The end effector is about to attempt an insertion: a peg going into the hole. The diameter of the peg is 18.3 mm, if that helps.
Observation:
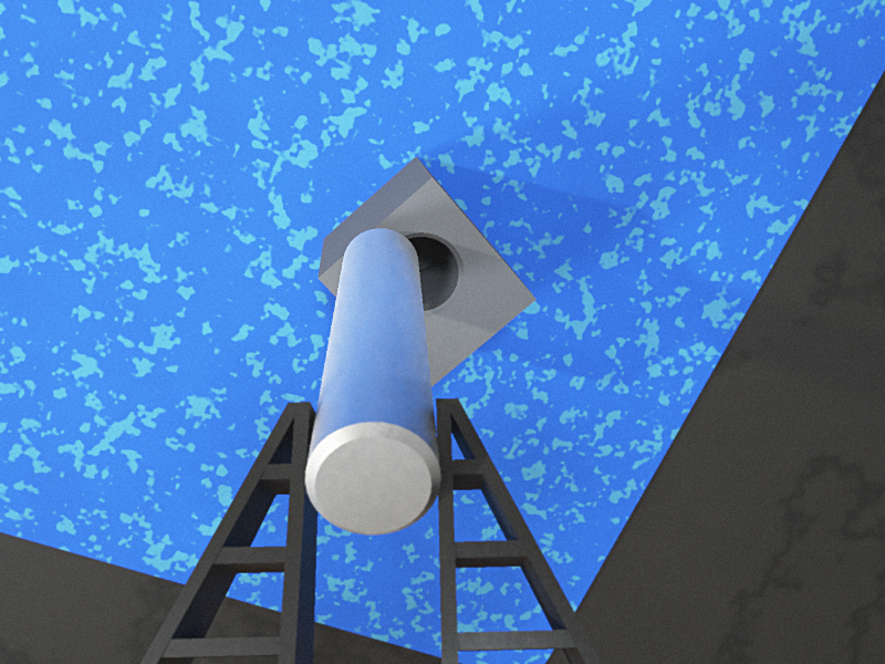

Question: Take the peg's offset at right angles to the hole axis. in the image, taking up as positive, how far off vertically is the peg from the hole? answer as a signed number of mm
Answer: +4.1 mm

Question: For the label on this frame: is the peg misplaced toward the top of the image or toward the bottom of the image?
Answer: Top

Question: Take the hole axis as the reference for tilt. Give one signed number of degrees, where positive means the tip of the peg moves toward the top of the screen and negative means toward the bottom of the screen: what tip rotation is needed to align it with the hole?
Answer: -5

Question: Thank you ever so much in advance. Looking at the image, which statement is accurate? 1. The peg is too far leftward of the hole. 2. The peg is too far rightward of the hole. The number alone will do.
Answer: 1

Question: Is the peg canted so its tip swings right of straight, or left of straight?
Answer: Right
